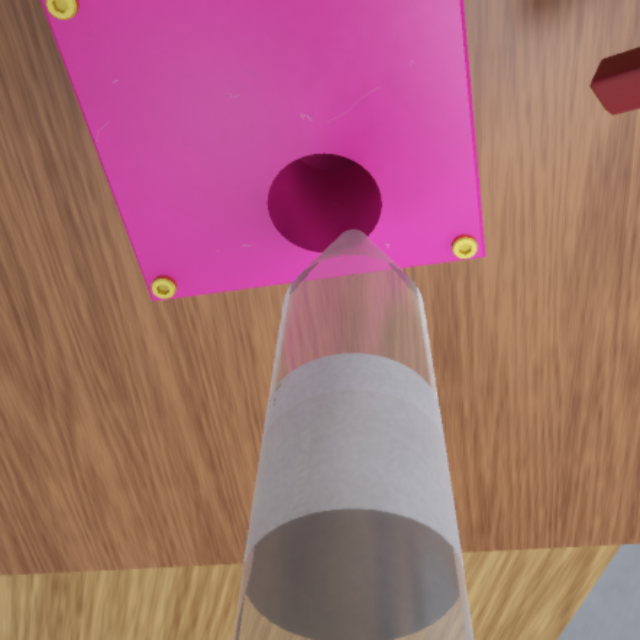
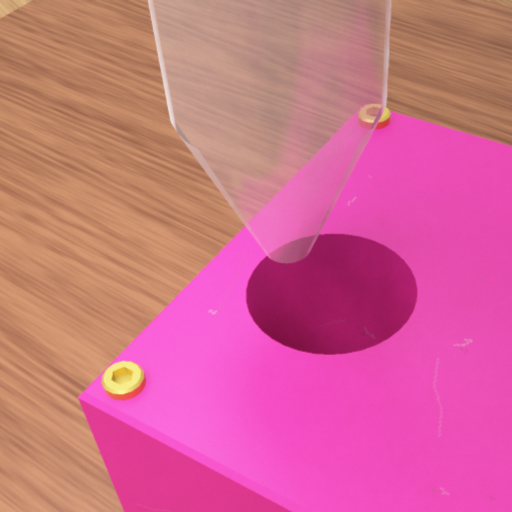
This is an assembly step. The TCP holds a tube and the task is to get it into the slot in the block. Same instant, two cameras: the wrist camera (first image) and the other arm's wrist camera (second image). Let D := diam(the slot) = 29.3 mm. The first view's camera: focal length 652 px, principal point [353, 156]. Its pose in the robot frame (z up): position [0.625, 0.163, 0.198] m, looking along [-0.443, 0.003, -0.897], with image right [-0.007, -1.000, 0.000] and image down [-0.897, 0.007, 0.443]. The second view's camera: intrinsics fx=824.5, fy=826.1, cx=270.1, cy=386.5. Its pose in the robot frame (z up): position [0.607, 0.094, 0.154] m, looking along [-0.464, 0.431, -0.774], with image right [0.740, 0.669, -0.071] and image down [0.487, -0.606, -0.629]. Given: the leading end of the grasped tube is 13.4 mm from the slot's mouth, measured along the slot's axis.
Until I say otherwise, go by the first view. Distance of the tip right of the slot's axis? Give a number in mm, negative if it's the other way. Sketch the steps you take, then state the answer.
Tip at [353, 242], slot at [324, 205]
Gap along the axis ≈ 13.4 mm
Pushed straight in, it lands at [353, 213]
Its miss has a component of 28.8 px right
Scale that way ≈ 3.91 px/mm
Offset = 28.8 / 3.91 = 7.4 mm
So: 7.4
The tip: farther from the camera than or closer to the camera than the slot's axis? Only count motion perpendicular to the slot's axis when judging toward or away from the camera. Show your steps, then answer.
The first view: tip at [353, 242], slot at [324, 205]
The second view: tip at [287, 247], slot at [330, 290]
Let g be the gap along the axis, d the offset away from the first view's camera, and s the offset to the right in the first view
s ≈ 7.4 mm
In the first view it looks 8.3 mm out along the axis: 0.51 g + 0.86 d - 0.04 s = 8.3
In the second view it looks 6.8 mm out along the axis: 0.72 g + 0.48 d - 0.51 s = 6.8
Solving: g = 13.3 mm, d = 2.1 mm
So: farther
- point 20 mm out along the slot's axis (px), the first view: [321, 249]
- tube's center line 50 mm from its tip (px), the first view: [353, 408]
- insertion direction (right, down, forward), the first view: [0.00, -0.44, 0.90]
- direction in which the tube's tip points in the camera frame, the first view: [0.00, -0.44, 0.90]
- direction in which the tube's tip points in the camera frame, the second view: [0.07, 0.63, 0.77]
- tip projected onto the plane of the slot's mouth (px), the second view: [292, 308]
